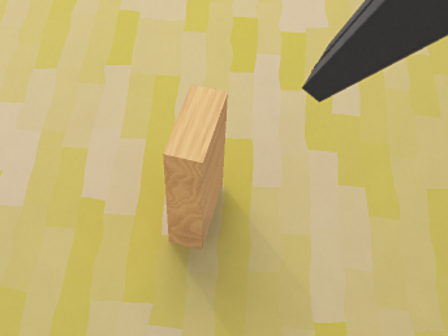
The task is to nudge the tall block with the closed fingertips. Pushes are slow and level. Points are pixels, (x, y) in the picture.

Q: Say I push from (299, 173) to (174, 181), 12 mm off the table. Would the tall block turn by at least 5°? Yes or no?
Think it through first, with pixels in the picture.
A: In the picture, it goes mostly left.
The center of mass is at (196, 171). Projected to the push's height, it's at (196, 197).
The push's line passes above the center of mass.
Pushing left, above the center of mass, turns it counterclockwise.
Answer: Yes
